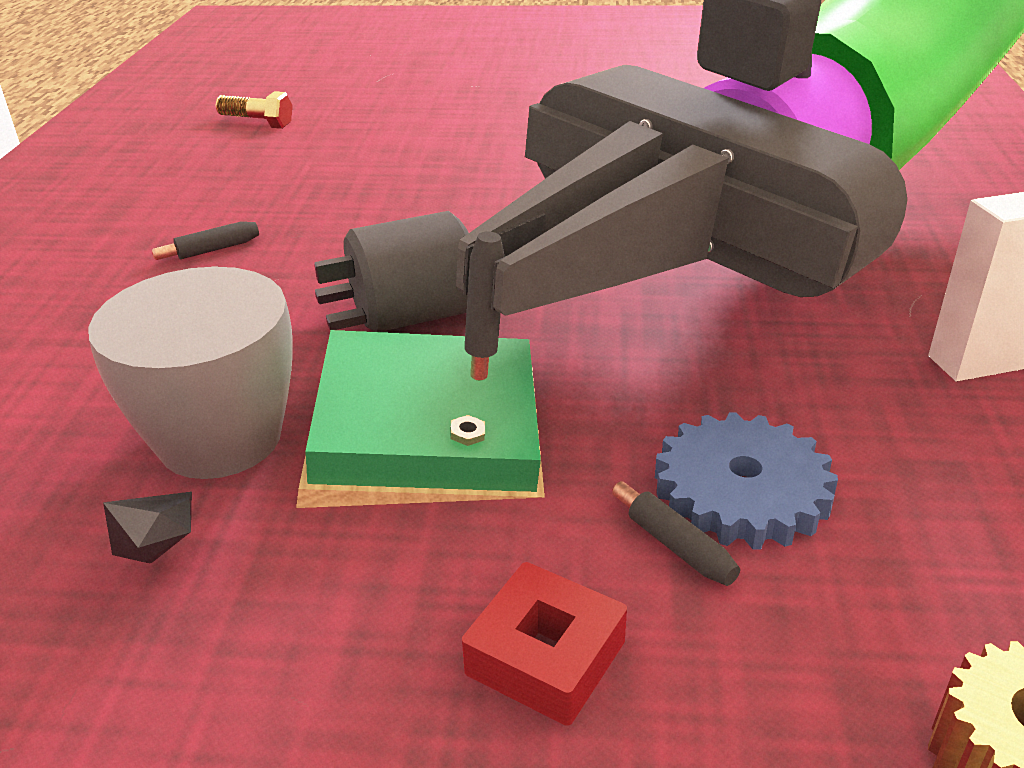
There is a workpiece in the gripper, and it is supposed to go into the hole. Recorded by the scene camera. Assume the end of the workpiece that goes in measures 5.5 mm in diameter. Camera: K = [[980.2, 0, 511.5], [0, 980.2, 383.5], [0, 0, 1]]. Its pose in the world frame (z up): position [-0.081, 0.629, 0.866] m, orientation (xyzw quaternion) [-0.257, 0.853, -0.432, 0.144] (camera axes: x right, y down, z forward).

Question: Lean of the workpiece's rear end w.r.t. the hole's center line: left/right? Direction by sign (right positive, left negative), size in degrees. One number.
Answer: 0
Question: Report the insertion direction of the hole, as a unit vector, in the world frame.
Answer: [0.08, 0.06, -0.99]
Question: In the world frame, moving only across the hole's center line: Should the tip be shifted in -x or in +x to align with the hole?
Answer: +x
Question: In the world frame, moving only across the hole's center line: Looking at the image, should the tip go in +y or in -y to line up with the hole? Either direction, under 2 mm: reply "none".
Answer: none
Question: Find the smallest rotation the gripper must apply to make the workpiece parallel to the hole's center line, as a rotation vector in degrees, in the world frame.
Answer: [0, 0, 0]
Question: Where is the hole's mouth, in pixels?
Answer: [467, 427]
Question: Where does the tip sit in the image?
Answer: [478, 377]
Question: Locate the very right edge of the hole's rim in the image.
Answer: [476, 427]
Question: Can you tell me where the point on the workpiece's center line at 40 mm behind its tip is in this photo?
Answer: [487, 265]
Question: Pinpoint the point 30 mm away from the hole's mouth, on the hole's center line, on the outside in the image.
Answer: [473, 351]
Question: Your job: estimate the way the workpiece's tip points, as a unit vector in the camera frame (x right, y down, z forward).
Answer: [-0.08, 0.81, 0.58]
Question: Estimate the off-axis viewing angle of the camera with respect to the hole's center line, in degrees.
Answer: 52°
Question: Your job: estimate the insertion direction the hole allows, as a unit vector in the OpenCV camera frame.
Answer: [-0.08, 0.81, 0.58]
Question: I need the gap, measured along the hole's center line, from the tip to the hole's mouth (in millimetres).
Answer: 20.4 mm
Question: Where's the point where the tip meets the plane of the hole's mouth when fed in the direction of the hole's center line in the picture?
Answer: [475, 427]
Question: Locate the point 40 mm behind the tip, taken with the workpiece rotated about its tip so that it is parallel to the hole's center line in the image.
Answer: [487, 265]
